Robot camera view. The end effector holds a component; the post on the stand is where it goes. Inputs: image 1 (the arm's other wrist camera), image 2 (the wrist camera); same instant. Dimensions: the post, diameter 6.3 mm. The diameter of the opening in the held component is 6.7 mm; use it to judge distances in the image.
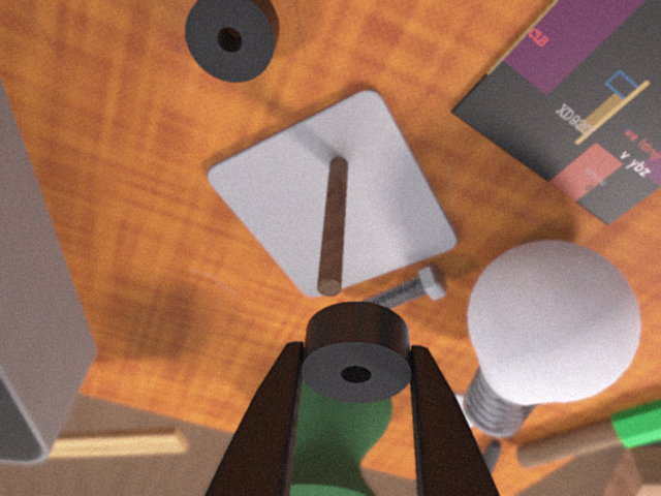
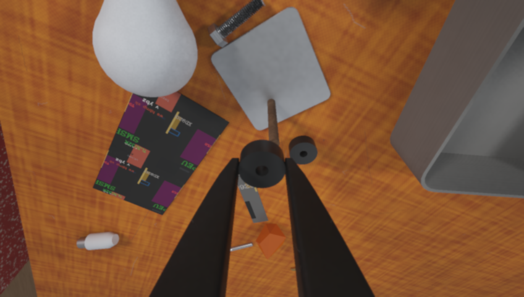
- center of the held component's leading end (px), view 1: [357, 333]
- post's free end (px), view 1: [329, 288]
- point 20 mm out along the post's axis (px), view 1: [324, 353]
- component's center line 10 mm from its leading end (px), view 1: [356, 370]
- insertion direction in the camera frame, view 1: [0.05, -0.67, 0.74]
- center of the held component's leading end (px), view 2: [261, 157]
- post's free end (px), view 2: [274, 144]
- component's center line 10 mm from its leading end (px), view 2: [262, 169]
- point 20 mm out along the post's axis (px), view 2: [275, 166]
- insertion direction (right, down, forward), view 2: [0.00, -0.59, 0.81]
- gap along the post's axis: 13.8 mm
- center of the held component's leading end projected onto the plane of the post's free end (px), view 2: [261, 143]
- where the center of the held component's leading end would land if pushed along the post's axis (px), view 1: [358, 290]
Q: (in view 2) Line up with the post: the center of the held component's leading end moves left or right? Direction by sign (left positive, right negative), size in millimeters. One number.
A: -7.2
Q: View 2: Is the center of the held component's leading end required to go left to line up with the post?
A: no
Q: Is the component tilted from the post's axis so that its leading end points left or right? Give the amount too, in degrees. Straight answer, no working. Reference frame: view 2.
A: 0 degrees
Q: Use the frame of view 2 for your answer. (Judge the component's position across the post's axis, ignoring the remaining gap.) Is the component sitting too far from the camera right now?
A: No
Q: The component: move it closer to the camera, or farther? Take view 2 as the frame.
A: Farther
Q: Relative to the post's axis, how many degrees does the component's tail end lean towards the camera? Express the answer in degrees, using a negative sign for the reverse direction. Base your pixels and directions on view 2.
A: 2
